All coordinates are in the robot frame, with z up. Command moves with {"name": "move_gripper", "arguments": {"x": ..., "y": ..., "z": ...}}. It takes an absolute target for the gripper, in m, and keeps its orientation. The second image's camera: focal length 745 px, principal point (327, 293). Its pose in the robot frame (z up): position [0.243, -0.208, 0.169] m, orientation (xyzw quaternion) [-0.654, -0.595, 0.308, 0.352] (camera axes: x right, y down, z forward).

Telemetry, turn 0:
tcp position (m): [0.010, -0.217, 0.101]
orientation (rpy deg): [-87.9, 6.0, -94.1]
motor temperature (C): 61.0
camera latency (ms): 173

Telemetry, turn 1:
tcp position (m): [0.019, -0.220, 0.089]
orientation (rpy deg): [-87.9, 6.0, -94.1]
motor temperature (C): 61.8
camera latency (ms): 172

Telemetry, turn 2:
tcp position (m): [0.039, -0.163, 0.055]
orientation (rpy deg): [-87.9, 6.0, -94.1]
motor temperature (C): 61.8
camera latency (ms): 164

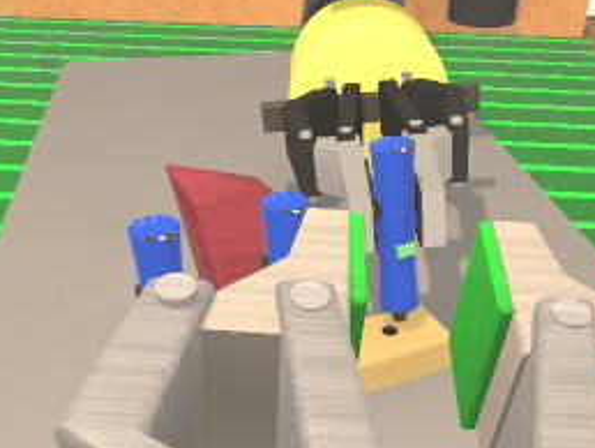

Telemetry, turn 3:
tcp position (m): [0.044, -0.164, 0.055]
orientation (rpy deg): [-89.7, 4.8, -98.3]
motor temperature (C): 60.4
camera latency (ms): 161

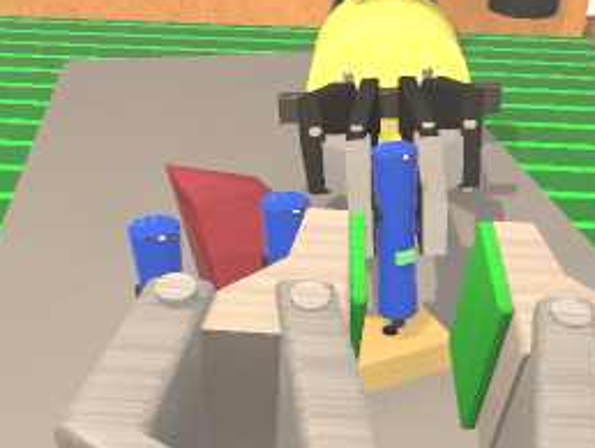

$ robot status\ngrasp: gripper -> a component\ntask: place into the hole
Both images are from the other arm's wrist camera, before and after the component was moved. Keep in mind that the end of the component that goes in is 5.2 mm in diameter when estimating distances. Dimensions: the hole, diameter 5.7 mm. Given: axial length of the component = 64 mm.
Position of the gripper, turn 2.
[0.039, -0.163, 0.055]
